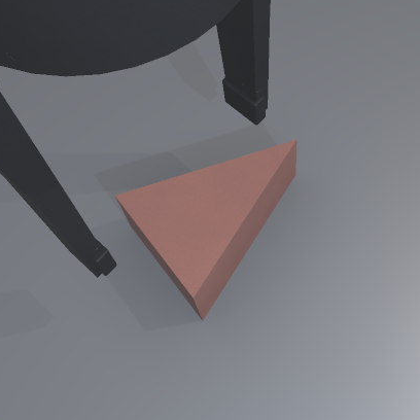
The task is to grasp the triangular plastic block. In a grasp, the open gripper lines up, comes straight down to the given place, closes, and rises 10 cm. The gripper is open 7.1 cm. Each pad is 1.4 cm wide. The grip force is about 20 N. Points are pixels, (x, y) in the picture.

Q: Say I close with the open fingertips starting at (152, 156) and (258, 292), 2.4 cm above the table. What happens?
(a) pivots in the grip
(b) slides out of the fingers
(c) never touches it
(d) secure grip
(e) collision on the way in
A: d
